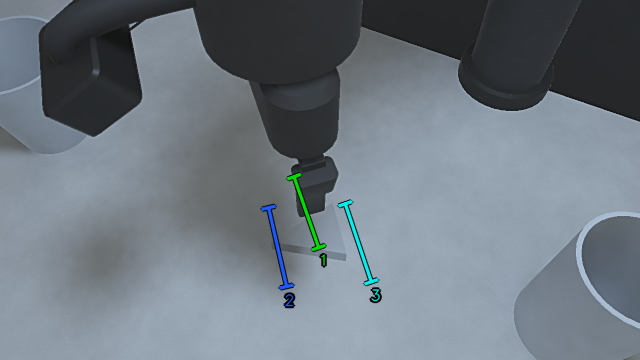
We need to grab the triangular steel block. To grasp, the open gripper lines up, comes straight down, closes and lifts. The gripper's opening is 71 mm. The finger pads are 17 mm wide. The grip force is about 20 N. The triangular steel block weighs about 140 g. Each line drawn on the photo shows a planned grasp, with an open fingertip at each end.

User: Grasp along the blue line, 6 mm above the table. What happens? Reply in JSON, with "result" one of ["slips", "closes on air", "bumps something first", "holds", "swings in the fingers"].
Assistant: {"result": "holds"}

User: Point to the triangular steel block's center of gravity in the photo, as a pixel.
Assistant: (316, 236)
